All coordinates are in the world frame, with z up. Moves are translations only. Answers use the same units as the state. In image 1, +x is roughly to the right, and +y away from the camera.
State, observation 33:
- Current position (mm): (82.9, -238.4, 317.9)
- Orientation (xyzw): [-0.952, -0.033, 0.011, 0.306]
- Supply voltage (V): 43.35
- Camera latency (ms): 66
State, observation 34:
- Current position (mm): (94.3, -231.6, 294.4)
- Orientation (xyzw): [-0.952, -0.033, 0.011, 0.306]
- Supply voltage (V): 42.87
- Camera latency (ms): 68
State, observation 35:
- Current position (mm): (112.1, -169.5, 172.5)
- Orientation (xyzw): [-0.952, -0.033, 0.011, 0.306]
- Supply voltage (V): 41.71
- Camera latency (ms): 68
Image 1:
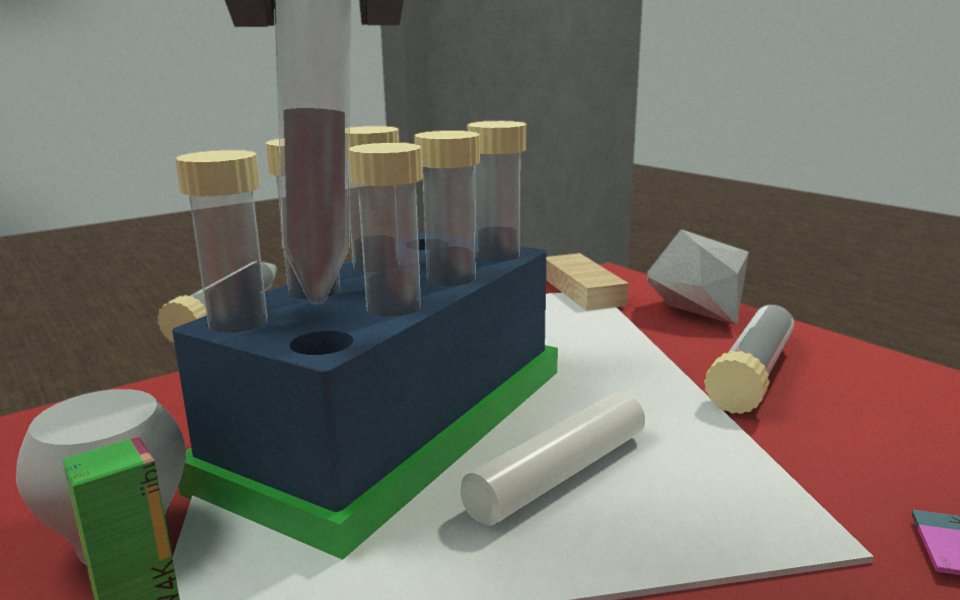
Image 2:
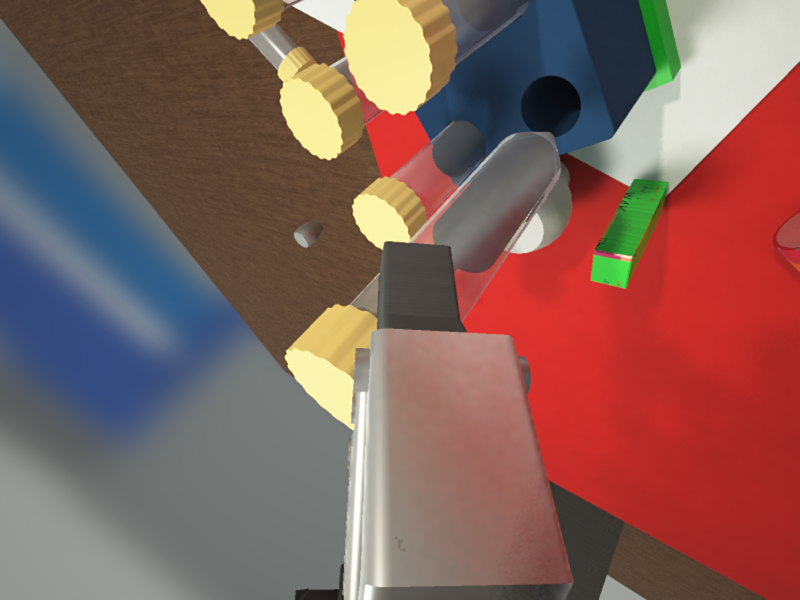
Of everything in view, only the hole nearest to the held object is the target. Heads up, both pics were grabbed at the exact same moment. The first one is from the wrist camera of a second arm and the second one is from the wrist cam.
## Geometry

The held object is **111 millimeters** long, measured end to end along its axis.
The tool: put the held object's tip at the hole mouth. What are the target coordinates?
(111.5, -162.8, 155.1)
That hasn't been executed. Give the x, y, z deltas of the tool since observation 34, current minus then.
(17.8, 62.1, -121.9)
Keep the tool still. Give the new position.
(112.1, -169.5, 172.5)
